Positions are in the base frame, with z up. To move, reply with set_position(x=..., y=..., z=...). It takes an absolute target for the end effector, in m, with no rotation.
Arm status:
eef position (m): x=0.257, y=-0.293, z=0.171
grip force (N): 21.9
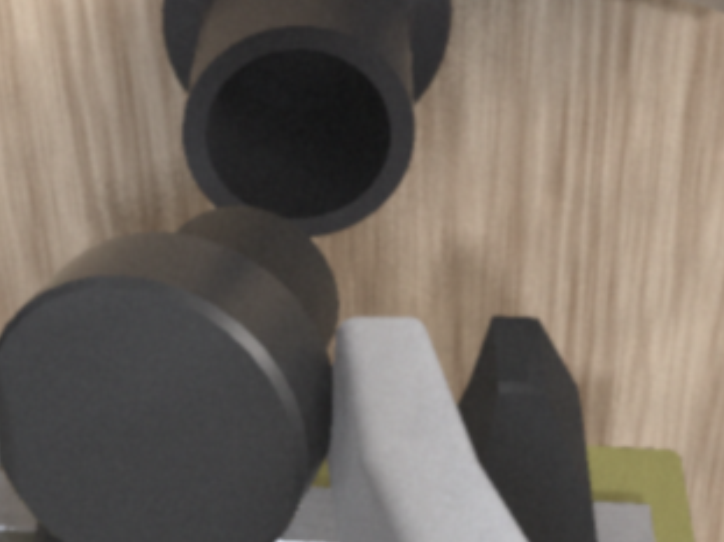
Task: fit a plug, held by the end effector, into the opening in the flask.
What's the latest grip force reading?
21.9 N
